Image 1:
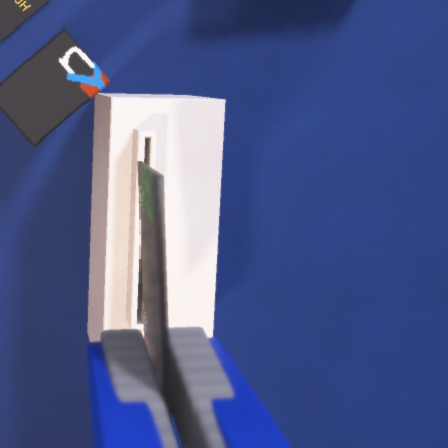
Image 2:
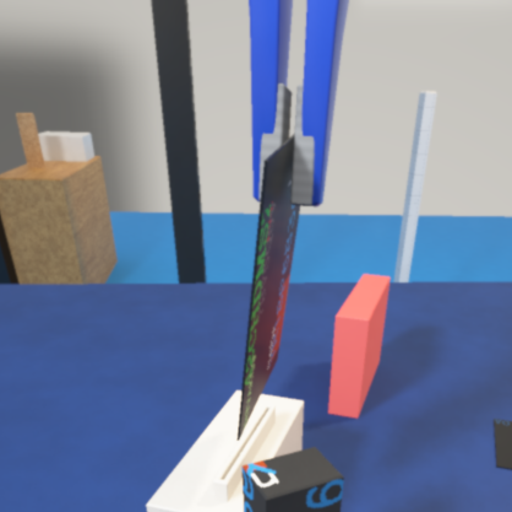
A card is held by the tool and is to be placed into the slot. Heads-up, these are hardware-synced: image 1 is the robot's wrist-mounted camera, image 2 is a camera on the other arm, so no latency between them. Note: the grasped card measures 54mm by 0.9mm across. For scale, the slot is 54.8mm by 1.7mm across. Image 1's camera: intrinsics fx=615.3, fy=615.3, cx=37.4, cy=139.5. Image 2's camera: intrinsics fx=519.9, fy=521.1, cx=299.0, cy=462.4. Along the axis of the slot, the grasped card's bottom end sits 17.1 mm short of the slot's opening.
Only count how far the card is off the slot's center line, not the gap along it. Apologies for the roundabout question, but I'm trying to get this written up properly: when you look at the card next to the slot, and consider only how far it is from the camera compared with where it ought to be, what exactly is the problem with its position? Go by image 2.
It's too far from the camera
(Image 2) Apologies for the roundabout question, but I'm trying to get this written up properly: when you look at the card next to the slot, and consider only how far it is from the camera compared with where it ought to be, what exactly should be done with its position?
Move it closer to the camera
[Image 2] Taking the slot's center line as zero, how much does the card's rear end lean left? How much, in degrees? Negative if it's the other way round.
-6.3
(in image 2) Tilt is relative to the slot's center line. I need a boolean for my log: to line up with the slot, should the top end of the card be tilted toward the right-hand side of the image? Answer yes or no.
no
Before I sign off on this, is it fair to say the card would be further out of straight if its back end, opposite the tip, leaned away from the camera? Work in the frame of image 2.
No
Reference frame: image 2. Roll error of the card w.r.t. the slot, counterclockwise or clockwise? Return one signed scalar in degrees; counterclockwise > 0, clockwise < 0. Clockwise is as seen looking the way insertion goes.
3.4
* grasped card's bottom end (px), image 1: (142, 264)
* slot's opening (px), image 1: (143, 232)
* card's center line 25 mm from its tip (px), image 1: (146, 286)
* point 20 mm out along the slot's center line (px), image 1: (158, 252)
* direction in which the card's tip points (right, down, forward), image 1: [0.13, 0.01, 0.99]
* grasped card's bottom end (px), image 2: (258, 396)
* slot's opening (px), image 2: (247, 438)
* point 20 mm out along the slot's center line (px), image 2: (246, 393)
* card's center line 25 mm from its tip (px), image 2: (266, 338)
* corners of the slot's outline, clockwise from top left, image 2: (266, 406), (270, 407), (224, 478), (220, 477)
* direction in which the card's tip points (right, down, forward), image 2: [-0.16, 0.71, 0.69]
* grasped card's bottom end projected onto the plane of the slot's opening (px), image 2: (259, 434)
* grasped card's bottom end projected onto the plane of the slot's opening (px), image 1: (131, 246)
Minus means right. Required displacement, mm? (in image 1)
-3.5 mm
